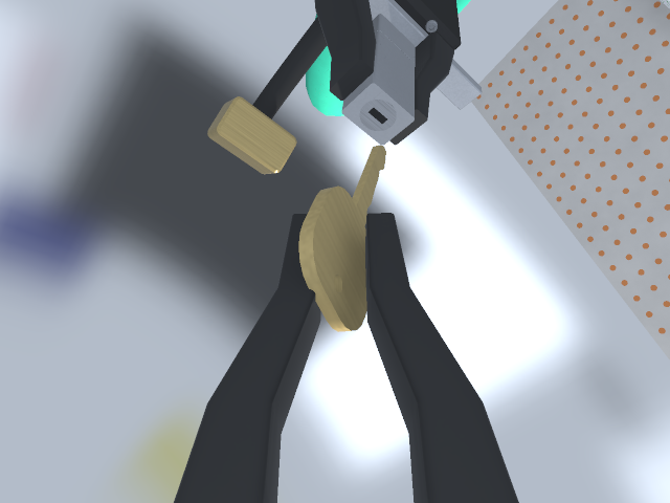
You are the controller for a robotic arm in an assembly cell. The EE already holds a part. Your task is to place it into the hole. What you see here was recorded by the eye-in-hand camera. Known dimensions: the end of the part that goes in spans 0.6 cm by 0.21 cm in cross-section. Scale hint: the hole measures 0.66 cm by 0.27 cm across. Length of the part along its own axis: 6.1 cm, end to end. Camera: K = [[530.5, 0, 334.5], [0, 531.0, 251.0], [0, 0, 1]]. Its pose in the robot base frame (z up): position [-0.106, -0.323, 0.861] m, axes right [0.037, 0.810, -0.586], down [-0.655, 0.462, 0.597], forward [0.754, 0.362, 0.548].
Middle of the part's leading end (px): [381, 149]
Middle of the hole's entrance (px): [378, 115]
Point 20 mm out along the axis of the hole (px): [374, 154]
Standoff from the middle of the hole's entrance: 26.8 mm
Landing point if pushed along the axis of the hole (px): [385, 96]
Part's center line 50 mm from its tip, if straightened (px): [371, 290]

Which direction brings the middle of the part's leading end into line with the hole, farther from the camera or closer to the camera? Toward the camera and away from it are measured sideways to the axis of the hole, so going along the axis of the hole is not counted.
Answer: Farther

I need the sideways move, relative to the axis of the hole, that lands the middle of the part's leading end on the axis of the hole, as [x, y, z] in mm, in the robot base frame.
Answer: [1.1, 2.5, 6.9]

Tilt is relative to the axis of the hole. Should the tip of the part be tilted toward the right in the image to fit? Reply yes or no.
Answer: no

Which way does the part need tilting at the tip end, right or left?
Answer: Left

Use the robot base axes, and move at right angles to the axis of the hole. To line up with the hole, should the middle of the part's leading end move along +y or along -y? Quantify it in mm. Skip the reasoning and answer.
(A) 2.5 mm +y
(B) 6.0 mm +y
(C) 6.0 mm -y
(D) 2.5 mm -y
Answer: A

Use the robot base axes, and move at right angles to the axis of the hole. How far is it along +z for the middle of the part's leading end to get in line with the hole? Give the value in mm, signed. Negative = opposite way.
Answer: 6.9

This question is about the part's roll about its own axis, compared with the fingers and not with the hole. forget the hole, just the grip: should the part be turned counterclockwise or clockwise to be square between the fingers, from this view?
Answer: clockwise

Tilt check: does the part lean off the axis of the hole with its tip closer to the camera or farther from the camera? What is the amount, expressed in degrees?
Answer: Farther, 7 degrees

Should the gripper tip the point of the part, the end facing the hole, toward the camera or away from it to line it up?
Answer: Toward the camera

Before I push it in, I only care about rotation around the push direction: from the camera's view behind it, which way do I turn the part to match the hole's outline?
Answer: Counterclockwise

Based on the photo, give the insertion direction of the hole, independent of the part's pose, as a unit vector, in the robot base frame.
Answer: [0.99, -0.02, -0.15]

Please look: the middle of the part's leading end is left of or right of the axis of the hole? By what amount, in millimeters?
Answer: Right, 1.9 mm

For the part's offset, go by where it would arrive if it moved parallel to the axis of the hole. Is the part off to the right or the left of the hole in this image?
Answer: The right
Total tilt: 11 degrees
